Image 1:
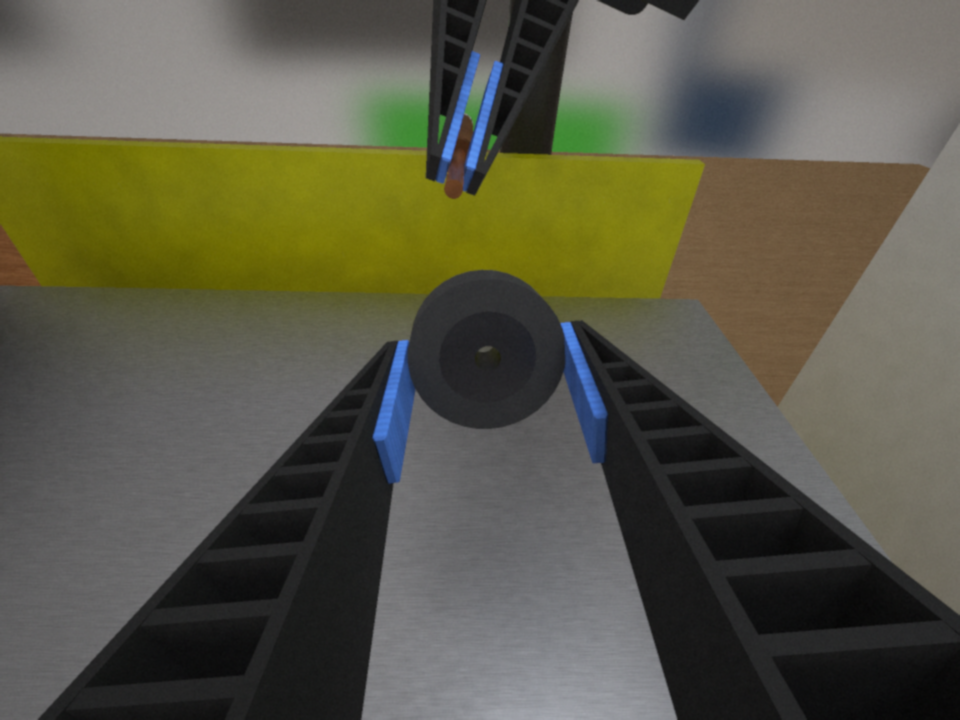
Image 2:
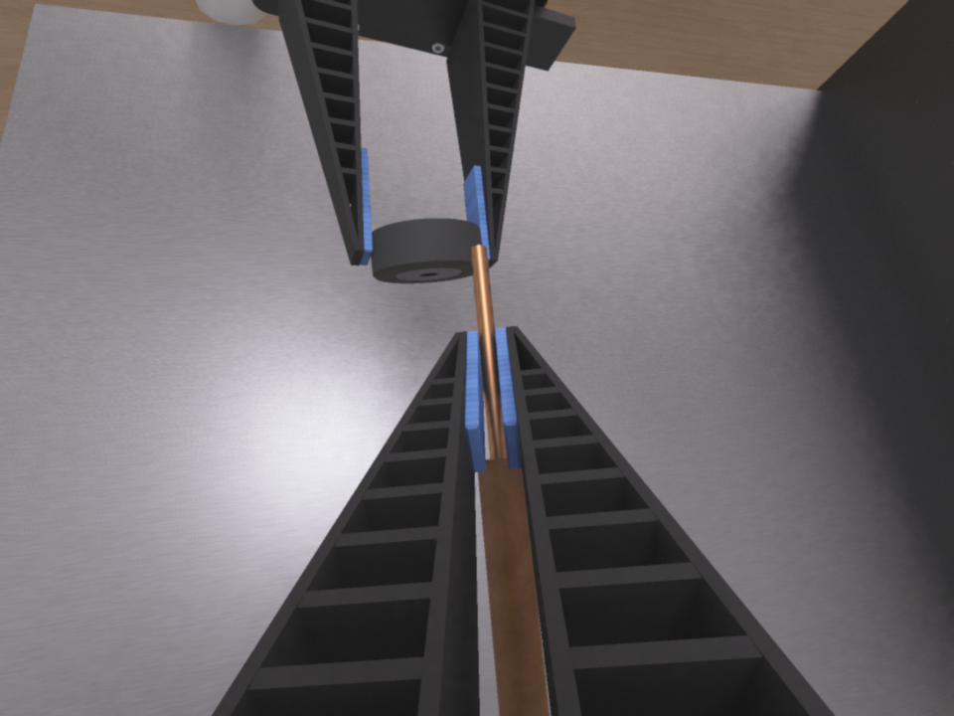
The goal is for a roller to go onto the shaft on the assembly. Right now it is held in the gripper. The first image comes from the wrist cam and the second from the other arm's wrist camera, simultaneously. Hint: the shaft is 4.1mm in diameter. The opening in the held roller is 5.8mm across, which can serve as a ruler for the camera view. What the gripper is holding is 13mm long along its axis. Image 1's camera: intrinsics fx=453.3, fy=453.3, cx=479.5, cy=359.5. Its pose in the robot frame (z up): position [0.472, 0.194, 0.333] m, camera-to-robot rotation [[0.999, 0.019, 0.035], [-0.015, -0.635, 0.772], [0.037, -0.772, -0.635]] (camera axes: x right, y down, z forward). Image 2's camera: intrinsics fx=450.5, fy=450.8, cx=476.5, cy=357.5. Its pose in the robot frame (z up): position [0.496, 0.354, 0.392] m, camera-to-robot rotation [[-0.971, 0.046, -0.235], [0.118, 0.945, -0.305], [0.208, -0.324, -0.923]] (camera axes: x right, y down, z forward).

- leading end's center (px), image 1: [483, 340]
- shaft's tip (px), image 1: [453, 189]
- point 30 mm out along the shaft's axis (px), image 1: [448, 228]
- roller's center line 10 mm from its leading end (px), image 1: [486, 354]
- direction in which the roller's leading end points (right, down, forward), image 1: [-0.08, -0.35, 0.93]
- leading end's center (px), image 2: [429, 274]
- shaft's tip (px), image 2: [478, 248]
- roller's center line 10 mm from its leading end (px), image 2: [426, 243]
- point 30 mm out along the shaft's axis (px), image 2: [467, 140]
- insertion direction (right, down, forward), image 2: [0.09, 0.98, -0.18]
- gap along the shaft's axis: 6.8 mm
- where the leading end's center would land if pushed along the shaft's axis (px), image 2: [430, 295]
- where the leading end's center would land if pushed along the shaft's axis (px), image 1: [482, 327]

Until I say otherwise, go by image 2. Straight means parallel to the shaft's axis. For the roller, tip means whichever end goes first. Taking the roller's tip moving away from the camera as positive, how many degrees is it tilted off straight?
12°

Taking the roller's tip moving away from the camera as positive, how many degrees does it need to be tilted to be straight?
-12°

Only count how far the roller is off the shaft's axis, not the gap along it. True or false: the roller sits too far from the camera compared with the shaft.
True

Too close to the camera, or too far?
Too far.

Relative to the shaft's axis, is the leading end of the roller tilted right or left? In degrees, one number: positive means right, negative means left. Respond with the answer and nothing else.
+1

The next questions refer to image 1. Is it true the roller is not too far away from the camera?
No

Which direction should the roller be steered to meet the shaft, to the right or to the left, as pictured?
It should be steered to the left.

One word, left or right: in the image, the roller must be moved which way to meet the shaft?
left

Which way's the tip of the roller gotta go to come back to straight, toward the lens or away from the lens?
Toward

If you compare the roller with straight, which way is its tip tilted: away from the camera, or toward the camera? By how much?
Away from the camera, 11 degrees
